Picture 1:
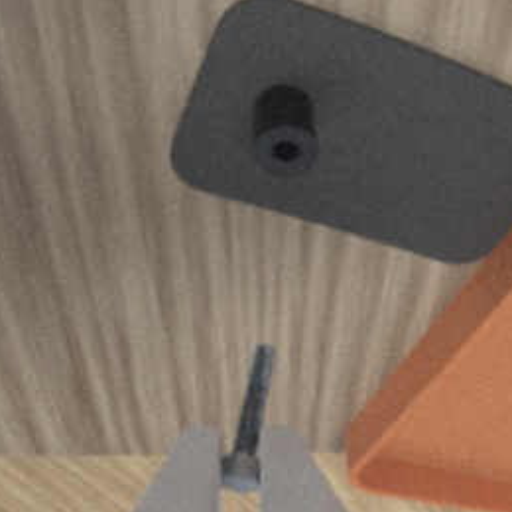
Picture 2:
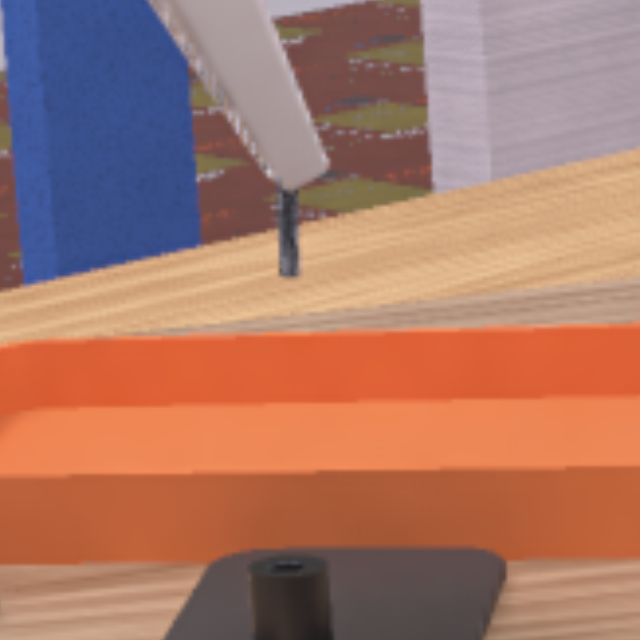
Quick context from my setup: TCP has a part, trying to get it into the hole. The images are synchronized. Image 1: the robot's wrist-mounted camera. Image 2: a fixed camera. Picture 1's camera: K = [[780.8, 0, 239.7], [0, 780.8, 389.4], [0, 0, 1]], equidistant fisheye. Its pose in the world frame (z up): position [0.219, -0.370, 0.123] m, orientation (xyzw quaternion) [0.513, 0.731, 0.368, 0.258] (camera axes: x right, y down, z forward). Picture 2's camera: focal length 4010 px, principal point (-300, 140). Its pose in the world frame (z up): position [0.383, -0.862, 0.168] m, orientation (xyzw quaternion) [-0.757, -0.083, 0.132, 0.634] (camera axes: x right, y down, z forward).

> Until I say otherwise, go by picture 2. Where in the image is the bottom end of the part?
(289, 274)
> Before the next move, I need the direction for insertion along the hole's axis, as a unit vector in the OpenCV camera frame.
[0.09, 0.98, 0.16]
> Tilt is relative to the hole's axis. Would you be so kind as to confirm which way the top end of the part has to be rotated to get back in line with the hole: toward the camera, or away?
Away
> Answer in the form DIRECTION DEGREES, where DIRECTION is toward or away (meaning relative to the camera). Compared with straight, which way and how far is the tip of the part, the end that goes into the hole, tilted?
away 10
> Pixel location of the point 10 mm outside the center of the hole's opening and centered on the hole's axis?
(282, 494)
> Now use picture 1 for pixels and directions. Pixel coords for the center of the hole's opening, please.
(286, 152)
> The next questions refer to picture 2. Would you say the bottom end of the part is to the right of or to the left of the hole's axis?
Right
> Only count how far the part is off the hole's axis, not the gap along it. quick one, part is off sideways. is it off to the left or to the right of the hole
to the right
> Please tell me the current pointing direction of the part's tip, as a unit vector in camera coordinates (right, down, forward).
[0.07, 0.94, 0.33]
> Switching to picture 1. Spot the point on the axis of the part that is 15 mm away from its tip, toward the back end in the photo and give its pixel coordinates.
(246, 445)
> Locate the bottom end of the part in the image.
(265, 350)
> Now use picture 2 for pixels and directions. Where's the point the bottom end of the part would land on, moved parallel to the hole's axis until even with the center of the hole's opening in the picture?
(311, 572)
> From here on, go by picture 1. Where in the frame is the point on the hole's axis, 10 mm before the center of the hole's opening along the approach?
(289, 189)
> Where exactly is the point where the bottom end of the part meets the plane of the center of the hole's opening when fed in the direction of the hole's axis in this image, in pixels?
(259, 163)
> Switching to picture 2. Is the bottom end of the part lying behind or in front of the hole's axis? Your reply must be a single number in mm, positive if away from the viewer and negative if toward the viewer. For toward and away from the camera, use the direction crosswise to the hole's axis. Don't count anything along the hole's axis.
-3.9
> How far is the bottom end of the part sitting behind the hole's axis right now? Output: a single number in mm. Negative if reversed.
-3.9
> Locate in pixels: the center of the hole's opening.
(287, 566)
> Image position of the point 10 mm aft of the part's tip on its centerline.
(287, 204)
